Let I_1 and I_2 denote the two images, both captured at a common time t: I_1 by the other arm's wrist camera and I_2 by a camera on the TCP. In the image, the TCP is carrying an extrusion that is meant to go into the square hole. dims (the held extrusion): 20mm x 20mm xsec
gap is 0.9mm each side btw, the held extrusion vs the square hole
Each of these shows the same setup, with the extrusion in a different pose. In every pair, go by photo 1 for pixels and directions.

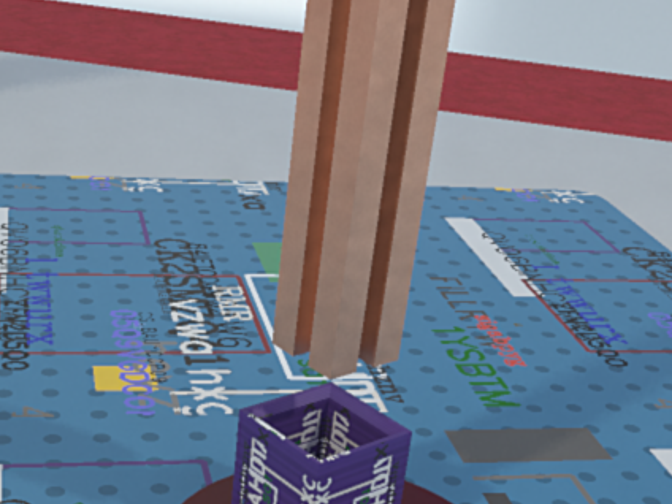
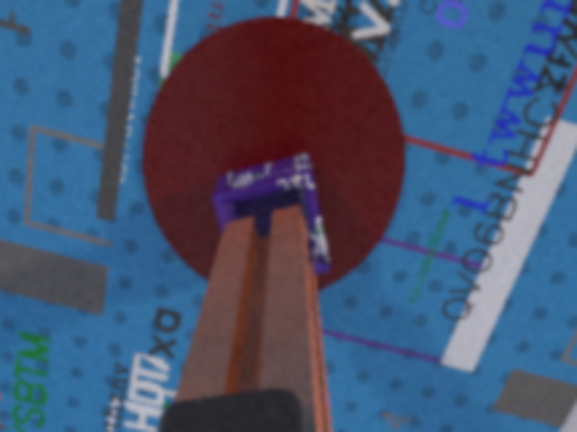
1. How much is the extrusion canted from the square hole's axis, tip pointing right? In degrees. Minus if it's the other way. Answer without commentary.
0
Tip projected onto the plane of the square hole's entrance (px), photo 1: (326, 420)

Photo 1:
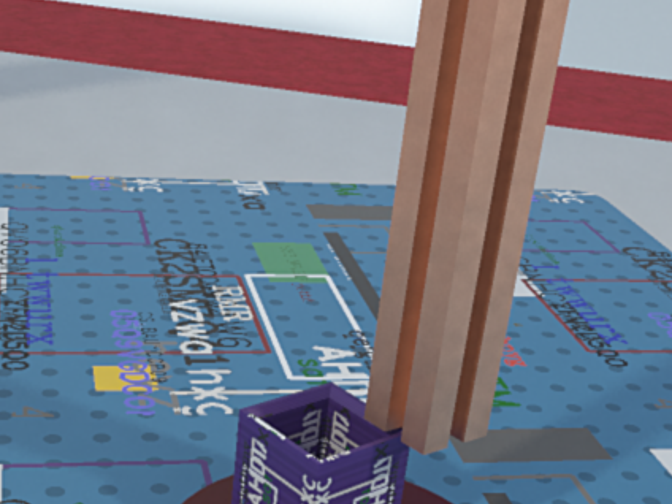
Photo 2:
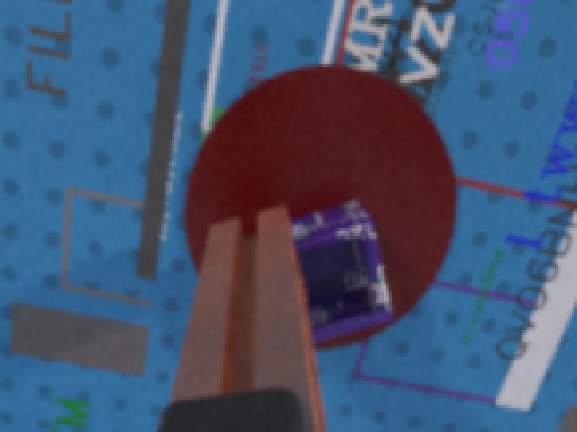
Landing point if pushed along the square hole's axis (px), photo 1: (424, 429)

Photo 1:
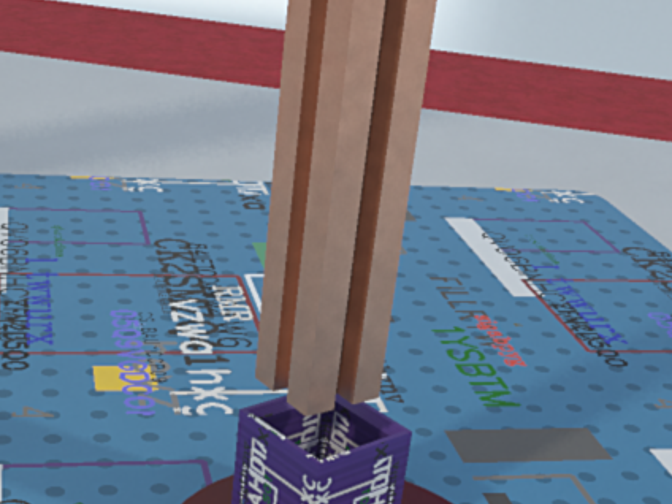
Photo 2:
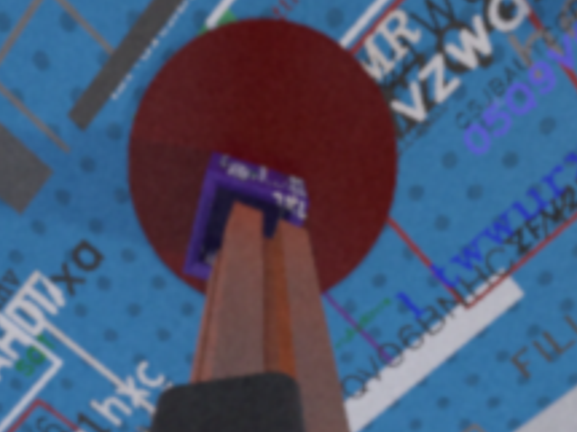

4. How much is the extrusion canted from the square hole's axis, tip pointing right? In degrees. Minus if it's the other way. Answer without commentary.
0
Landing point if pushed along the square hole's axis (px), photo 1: (312, 424)

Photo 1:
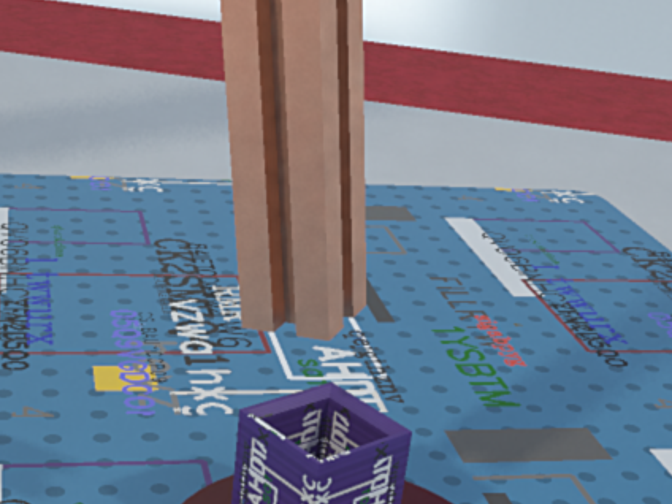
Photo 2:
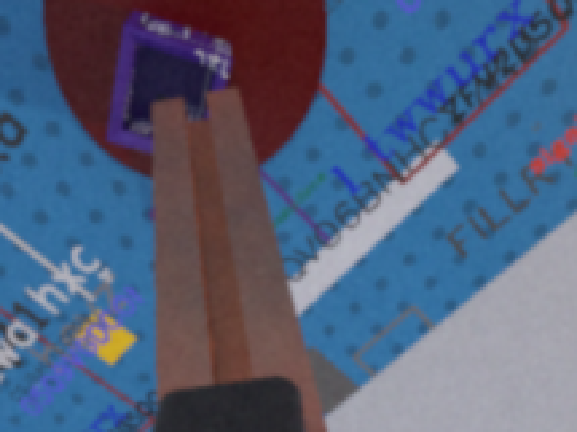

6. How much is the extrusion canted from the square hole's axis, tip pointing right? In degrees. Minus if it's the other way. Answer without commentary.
8
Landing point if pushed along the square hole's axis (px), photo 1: (292, 431)

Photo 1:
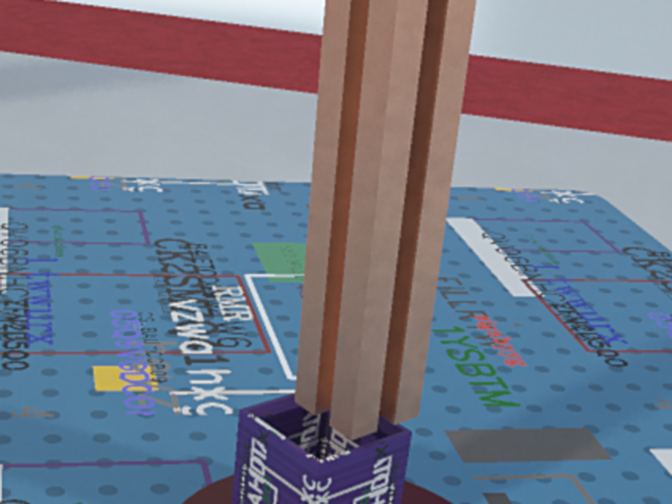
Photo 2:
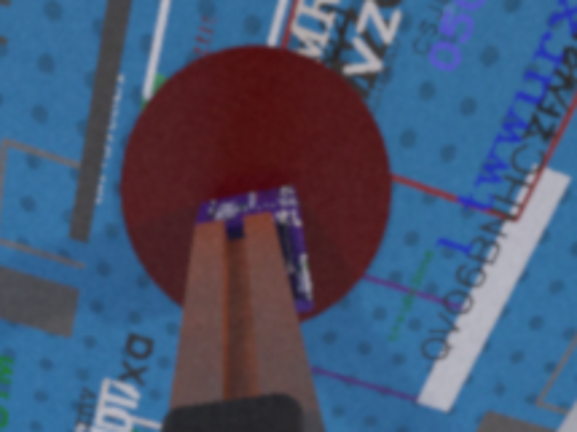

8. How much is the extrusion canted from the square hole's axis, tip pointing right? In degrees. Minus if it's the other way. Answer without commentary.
1
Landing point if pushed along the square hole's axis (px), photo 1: (353, 428)

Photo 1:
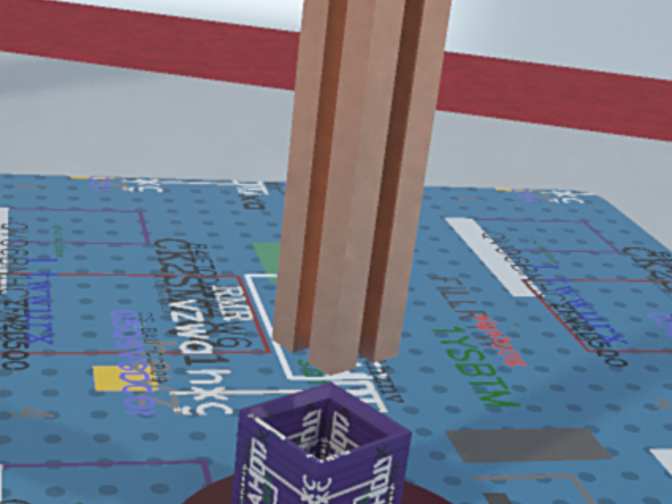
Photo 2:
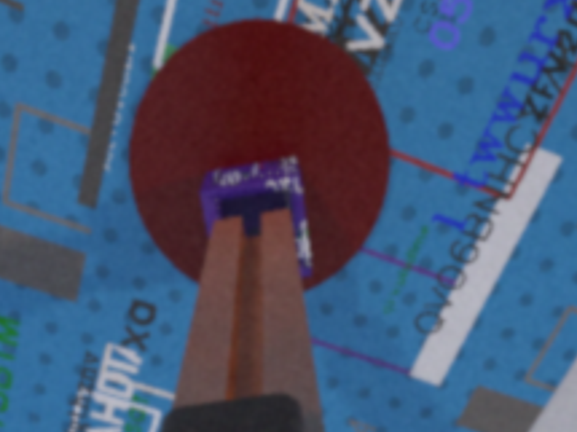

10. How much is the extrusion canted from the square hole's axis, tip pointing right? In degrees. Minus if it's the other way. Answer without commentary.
0
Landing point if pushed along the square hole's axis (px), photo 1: (325, 420)
